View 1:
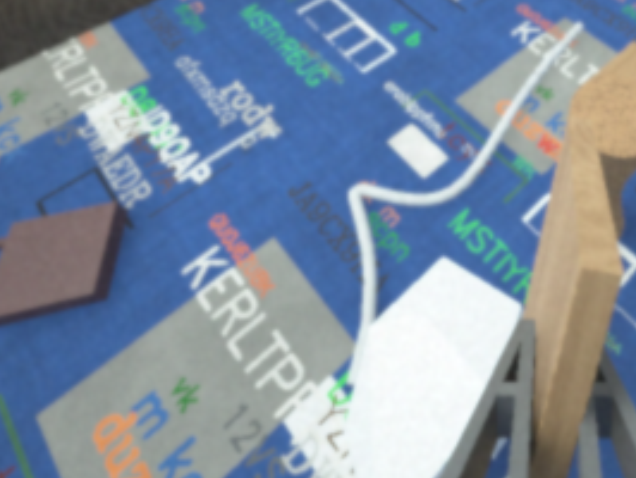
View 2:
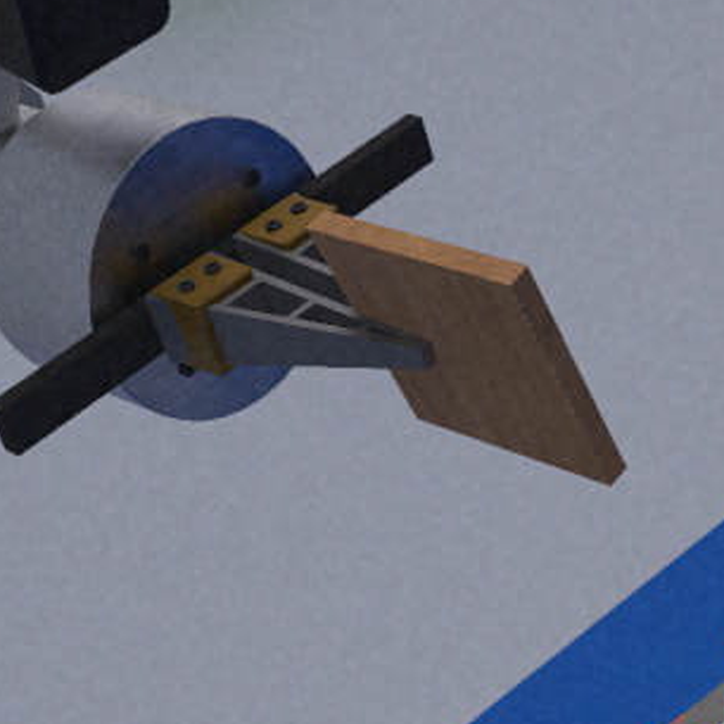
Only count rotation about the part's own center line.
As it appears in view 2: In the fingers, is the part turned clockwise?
No

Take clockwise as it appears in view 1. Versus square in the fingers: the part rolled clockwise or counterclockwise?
Clockwise

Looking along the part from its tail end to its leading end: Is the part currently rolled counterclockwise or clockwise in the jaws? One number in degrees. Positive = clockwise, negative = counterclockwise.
12
